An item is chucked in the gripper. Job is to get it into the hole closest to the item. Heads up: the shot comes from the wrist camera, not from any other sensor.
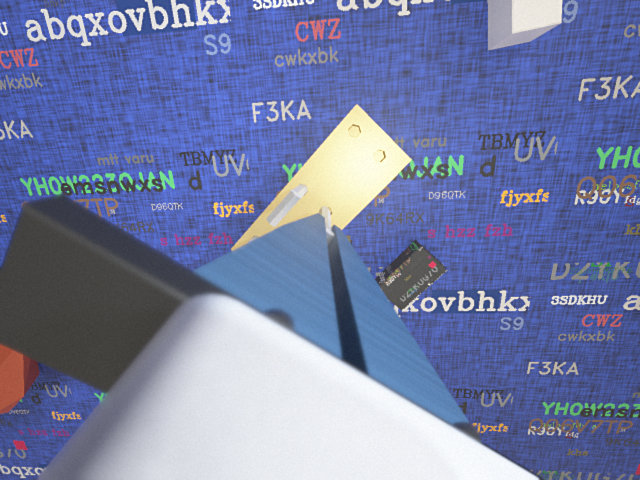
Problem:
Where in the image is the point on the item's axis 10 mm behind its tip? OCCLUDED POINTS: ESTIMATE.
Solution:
(324, 215)
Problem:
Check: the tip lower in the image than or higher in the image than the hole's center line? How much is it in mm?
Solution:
1.6 mm higher
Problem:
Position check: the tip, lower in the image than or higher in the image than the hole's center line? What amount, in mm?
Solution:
1.6 mm higher
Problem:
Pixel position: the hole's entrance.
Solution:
(326, 212)
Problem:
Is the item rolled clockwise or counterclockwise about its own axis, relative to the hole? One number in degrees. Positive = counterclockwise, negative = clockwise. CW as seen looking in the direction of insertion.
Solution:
+7
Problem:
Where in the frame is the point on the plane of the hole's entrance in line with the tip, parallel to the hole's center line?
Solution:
(325, 209)
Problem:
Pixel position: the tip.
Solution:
(324, 211)
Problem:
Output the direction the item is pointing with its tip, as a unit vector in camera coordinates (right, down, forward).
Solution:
[0.02, -0.35, 0.94]
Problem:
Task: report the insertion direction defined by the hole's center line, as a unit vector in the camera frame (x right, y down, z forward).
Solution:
[0.08, -0.29, 0.95]
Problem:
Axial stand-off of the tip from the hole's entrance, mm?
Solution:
Unclear when looking along the axis: probably 0 to 12 mm. A look from the side would help.
